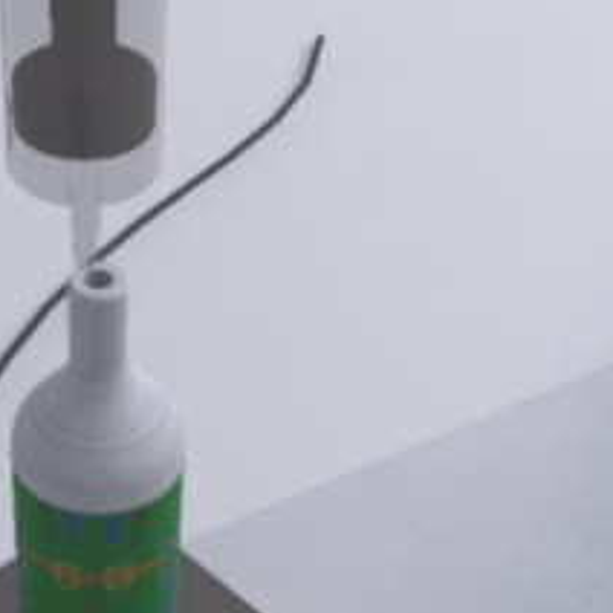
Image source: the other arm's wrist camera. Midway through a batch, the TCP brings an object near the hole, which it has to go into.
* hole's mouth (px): [98, 279]
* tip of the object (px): [85, 262]
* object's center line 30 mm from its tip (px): [83, 67]
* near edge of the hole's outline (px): [98, 289]
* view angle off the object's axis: 52°
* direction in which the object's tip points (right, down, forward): [0.00, 0.71, 0.71]
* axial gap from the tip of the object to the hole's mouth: 9.5 mm
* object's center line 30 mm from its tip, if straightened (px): [85, 66]
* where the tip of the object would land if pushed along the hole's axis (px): [85, 316]
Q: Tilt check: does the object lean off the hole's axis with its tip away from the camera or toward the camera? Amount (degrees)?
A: away, 1°
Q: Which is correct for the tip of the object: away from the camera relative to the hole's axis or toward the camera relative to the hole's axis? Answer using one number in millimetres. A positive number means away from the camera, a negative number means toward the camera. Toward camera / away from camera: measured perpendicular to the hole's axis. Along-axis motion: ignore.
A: -8.4
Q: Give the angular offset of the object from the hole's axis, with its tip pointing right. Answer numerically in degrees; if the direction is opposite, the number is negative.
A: 0
